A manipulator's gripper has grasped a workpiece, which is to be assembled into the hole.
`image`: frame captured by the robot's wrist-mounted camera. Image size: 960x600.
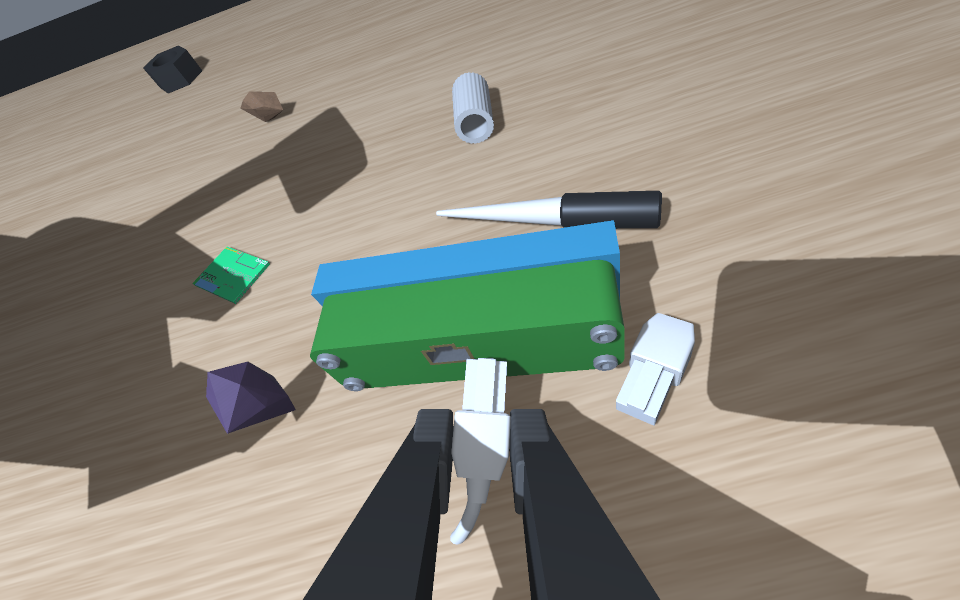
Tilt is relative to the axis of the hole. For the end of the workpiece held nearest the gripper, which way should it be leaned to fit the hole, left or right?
right
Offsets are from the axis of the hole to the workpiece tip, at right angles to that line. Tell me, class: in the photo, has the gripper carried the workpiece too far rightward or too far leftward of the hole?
It has carried it too far rightward.
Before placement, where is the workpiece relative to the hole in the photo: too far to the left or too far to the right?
It's too far to the right.
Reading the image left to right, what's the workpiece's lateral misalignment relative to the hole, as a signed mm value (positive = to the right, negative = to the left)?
+11 mm
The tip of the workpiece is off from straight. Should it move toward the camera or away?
away
